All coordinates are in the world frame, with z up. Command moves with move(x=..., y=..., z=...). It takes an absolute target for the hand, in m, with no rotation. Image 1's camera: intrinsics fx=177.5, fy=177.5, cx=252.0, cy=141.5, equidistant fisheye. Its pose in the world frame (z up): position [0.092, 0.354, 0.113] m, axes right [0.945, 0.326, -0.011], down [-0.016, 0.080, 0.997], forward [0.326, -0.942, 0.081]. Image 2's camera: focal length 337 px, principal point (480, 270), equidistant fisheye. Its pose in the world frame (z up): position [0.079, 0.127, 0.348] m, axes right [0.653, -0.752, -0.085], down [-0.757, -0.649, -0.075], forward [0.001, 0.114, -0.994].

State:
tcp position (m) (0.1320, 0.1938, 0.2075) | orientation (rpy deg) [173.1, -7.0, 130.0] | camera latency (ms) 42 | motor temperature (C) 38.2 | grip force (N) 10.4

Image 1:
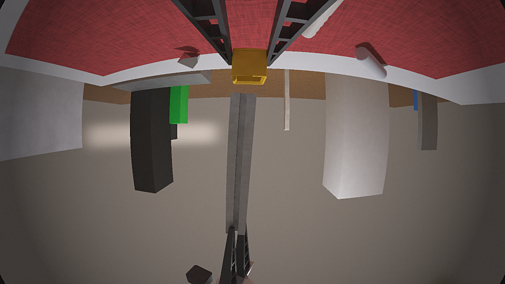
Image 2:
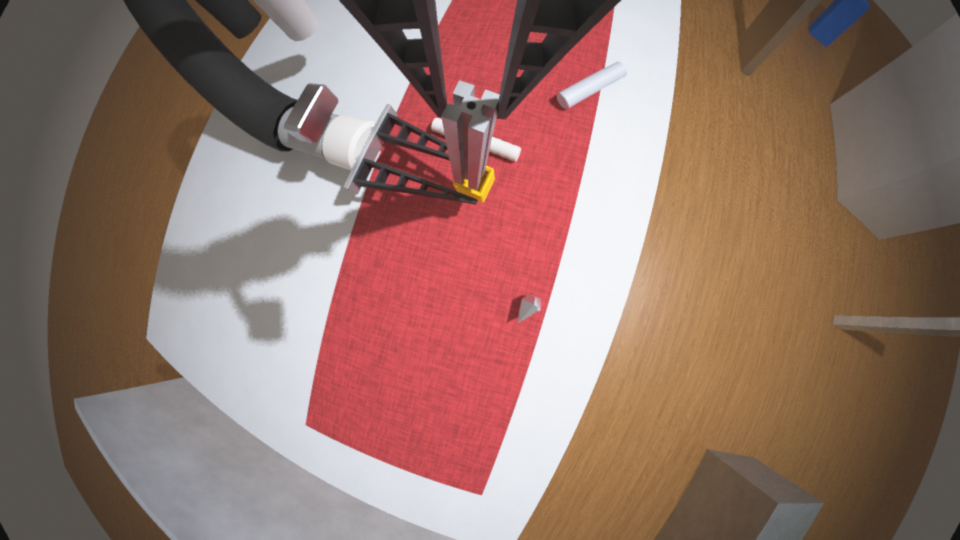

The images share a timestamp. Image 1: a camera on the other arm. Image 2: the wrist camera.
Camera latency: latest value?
42 ms
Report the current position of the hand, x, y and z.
(0.1320, 0.1938, 0.2075)
